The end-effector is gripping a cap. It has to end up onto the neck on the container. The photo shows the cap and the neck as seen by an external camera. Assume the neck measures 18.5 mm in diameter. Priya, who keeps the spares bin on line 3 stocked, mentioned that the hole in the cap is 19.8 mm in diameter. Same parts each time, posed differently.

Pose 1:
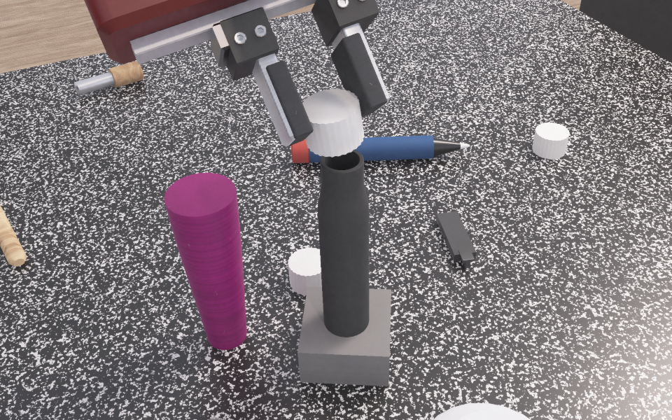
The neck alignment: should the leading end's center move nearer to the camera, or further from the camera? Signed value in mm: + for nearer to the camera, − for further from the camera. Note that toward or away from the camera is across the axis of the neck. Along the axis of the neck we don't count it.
-2.3
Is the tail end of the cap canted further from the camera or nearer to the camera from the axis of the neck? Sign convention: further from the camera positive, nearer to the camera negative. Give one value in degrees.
-4
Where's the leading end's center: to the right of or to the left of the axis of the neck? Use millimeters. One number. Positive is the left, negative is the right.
+2.5
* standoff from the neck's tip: 12.3 mm

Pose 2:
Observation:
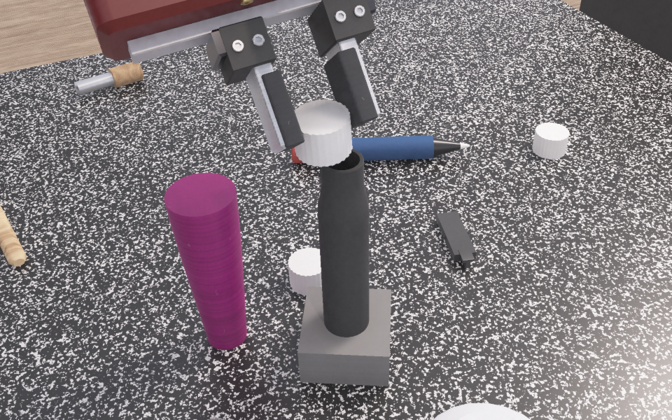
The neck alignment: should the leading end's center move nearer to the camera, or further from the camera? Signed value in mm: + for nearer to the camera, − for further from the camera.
-0.6
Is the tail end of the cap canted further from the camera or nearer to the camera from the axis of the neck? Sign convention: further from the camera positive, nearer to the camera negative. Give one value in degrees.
-5
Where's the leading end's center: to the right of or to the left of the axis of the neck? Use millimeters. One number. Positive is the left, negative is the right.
+7.4
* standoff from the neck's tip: 6.5 mm

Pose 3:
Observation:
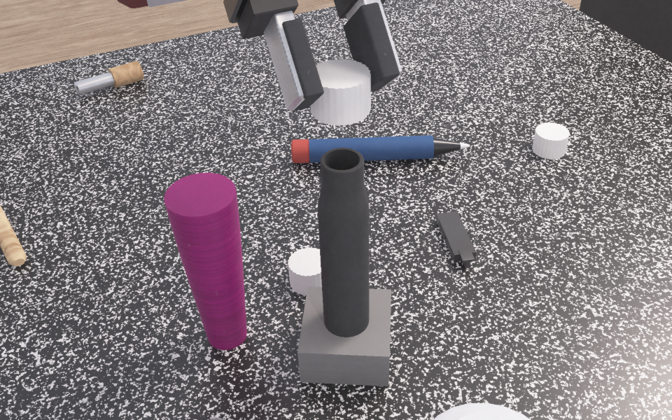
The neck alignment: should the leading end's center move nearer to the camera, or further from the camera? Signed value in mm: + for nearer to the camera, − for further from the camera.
0.0
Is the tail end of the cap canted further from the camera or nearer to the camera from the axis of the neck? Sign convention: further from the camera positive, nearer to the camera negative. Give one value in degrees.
0
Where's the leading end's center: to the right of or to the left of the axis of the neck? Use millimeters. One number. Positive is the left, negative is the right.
0.0
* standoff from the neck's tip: 24.4 mm
